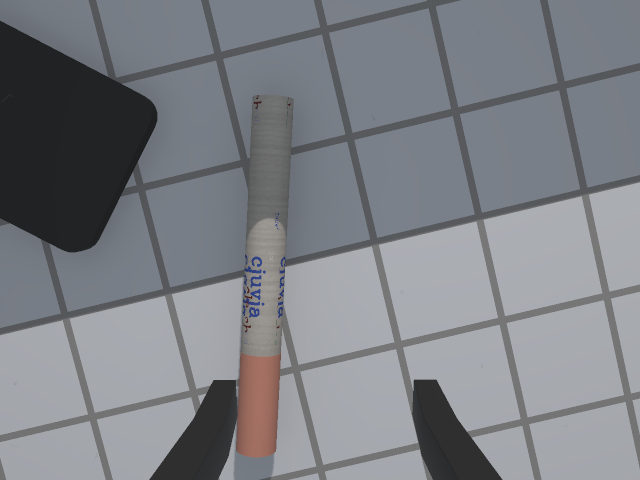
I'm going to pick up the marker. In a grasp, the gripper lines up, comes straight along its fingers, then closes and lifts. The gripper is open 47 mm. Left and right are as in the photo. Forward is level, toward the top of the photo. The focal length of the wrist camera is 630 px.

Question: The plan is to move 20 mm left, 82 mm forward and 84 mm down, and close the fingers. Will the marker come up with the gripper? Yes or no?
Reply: Yes
